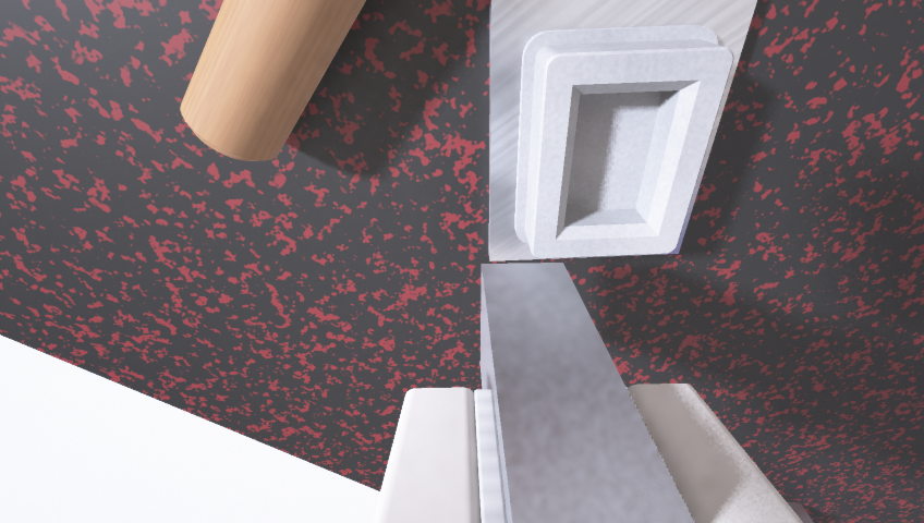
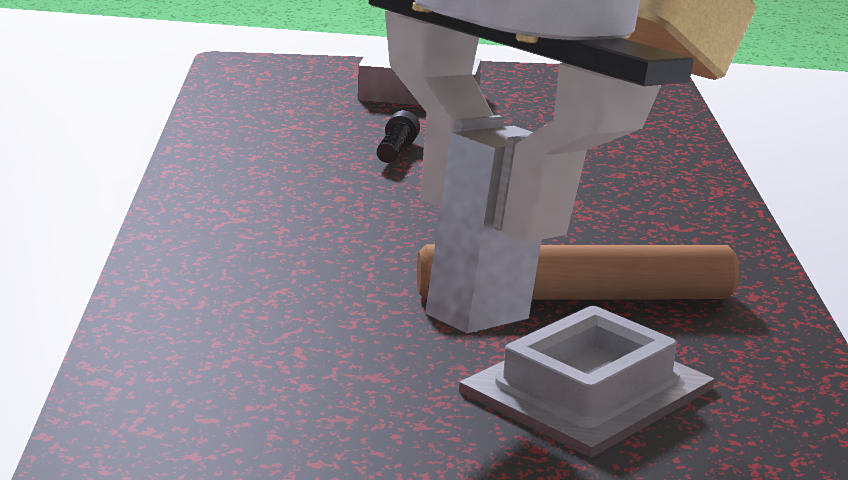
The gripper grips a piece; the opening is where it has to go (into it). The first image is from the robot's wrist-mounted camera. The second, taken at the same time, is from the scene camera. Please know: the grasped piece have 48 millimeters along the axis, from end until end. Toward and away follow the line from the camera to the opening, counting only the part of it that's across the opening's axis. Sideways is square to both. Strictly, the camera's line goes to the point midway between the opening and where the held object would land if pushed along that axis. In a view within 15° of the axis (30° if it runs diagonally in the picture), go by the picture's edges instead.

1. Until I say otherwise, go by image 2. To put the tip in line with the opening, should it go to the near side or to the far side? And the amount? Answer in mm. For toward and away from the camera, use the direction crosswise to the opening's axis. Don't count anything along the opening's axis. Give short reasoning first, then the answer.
Image 2: tip at [477, 316], opening at [591, 343]
Image 1: tip at [518, 316], opening at [620, 168]
Let g be the gap along the axis, d the offset away from image 2's camera, and s the offset to the right in image 2
s ≈ -30.4 mm
In image 2 it looks 3.9 mm out along the axis: 0.89 g + 0.45 d + 0.02 s = 3.9
In image 1 it looks 9.9 mm out along the axis: 0.51 g - 0.86 d + 0.09 s = 9.9
Solving: g = 9.6 mm, d = -9.0 mm
Answer: far side, 9.0 mm
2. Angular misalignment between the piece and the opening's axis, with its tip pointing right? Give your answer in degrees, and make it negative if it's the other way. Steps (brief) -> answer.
Tip at [477, 316]
30 mm back along its center line: [494, 206]
If it were straight, that would be at [483, 209]
The difference has a component of 9.5 px right
At about 3.96 px/mm, that's 9.5 / 3.96 = 2.4 mm
Its rear end leans asin(2.4 / 30) = 5° that way, so its tip points left
Answer: -5
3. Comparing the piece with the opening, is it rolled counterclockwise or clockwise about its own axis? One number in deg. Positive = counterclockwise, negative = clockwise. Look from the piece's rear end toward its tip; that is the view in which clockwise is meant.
-1
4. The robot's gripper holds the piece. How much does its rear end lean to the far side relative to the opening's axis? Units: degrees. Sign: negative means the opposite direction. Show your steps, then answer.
If it were straight, the piece would be seen about 64° from end-on
It's seen about 70° from end-on
Its rear end leans 70 - 64 = 6° to the far side, so its tip points to the near side
Answer: 6
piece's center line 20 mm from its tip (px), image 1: [536, 390]
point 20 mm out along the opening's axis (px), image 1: [667, 223]
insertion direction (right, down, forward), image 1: [-0.02, -0.57, 0.82]
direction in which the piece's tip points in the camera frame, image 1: [-0.01, -0.45, 0.89]
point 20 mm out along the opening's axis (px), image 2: [598, 274]
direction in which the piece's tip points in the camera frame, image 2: [-0.13, 0.95, 0.30]
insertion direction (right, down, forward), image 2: [-0.04, 0.92, 0.40]
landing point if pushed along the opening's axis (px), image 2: [475, 348]
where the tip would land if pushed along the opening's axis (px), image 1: [512, 286]
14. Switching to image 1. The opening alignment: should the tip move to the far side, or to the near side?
near side
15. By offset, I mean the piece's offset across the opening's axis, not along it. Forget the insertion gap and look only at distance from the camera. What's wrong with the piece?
Too far from the camera.
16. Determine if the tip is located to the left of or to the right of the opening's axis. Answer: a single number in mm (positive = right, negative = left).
-27.5
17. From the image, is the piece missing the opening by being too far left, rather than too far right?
Yes
